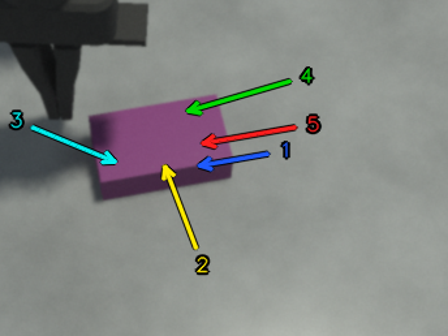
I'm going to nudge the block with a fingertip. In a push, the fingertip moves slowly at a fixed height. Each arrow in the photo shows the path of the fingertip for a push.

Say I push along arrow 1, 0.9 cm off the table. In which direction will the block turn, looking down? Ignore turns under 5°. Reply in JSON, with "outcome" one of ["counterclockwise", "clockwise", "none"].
{"outcome": "clockwise"}

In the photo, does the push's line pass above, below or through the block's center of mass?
Below it

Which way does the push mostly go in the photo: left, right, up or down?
left
